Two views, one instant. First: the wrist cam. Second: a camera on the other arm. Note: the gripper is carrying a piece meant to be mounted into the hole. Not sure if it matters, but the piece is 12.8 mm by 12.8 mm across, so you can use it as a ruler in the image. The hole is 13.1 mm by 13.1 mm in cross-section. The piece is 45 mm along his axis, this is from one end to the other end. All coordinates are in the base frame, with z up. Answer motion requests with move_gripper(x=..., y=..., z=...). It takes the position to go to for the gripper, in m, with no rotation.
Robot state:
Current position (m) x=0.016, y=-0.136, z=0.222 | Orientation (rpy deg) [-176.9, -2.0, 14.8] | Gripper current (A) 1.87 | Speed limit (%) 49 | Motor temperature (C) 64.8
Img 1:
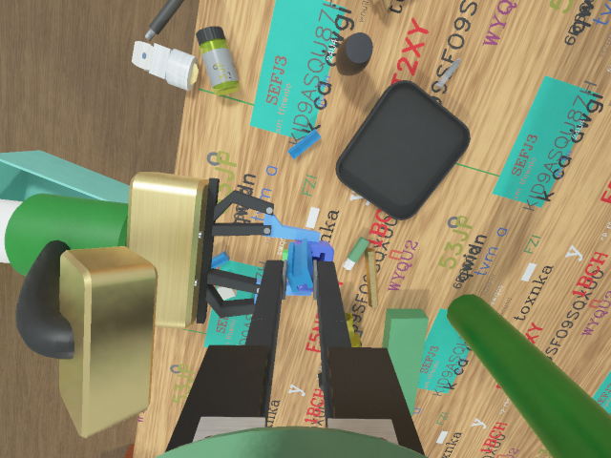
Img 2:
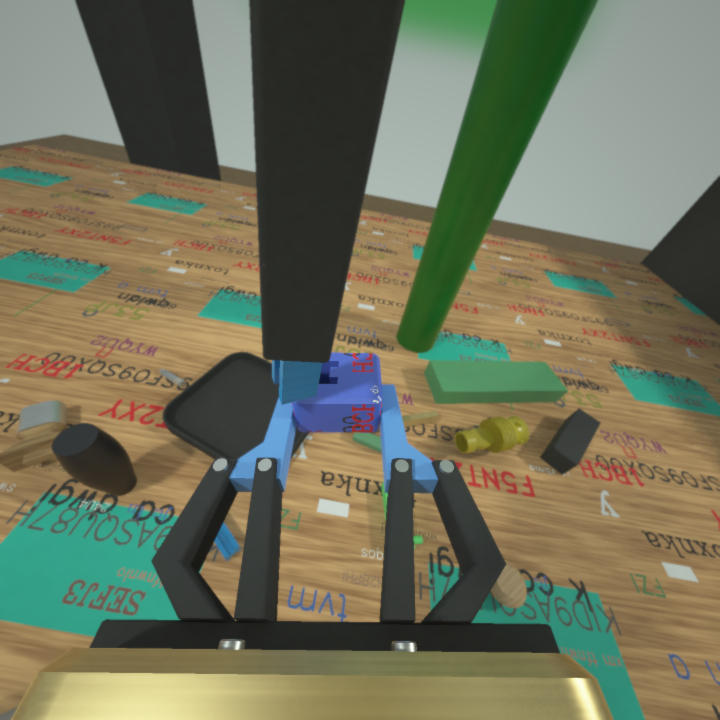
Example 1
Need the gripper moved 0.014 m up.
move_gripper(x=0.016, y=-0.136, z=0.236)
